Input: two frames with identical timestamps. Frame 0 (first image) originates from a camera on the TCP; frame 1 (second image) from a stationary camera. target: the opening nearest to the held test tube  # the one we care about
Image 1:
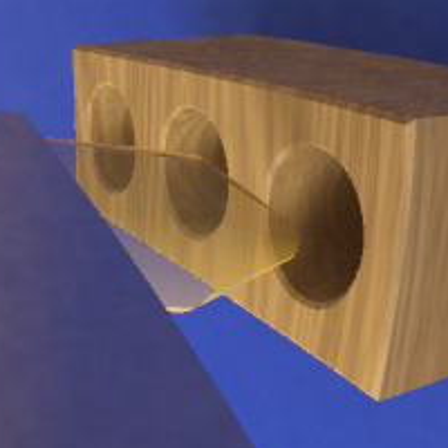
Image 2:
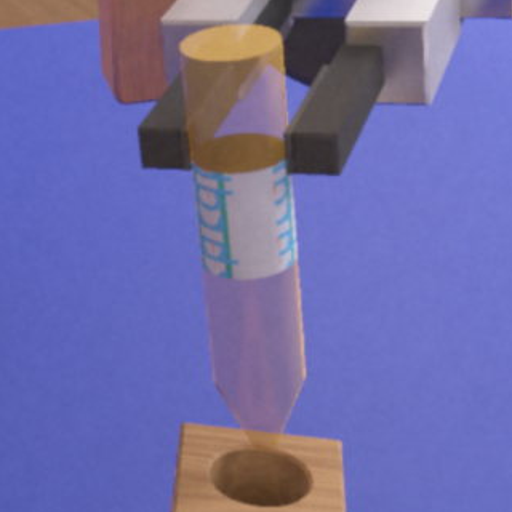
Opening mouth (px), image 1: (309, 225)
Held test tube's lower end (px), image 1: (288, 241)
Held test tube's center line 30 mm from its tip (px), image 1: (125, 228)
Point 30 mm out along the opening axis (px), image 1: (156, 251)
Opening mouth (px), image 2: (259, 475)
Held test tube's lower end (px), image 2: (265, 444)
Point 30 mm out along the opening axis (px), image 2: (274, 372)
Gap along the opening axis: 7 mm
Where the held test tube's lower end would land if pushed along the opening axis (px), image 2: (262, 468)
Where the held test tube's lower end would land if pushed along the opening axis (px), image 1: (320, 235)

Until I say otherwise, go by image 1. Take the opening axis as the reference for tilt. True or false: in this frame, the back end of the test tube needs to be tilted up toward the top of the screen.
False

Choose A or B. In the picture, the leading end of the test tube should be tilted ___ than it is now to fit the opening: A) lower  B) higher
B

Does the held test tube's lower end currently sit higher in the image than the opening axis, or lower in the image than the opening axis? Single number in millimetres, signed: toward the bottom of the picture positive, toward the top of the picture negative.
2

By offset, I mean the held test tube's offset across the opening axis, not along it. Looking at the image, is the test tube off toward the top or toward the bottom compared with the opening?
It's off toward the bottom of the image.

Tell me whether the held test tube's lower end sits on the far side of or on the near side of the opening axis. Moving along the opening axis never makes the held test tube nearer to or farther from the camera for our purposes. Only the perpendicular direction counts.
Near side

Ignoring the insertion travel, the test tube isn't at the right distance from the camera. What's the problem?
It's too close to the camera.
